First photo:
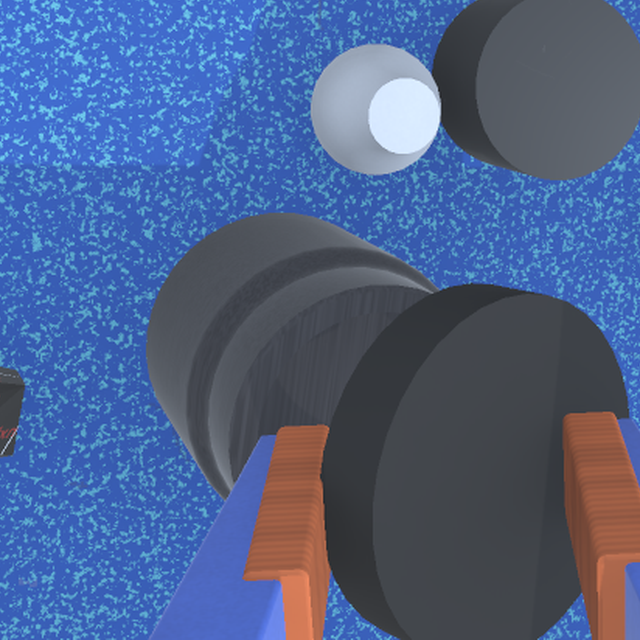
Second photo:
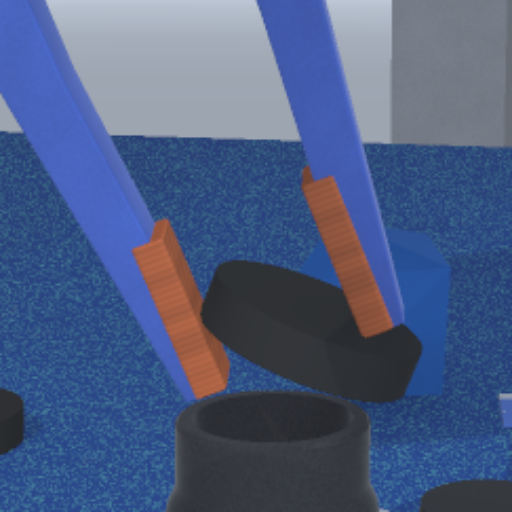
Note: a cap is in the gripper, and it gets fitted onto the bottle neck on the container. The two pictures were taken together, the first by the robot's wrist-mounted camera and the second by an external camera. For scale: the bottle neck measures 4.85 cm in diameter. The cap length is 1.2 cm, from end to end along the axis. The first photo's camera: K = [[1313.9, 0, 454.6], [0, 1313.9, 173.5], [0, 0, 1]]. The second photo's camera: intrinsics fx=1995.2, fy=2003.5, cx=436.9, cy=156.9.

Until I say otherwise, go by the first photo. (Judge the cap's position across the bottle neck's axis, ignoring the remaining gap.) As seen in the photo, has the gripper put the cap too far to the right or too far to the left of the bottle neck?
It has put it too far to the right.

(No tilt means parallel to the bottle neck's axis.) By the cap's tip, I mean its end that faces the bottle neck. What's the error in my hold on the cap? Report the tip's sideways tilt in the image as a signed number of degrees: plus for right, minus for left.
-21.3°

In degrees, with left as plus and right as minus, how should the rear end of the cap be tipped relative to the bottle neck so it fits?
+21.3°

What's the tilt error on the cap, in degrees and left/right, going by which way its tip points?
21.3° left
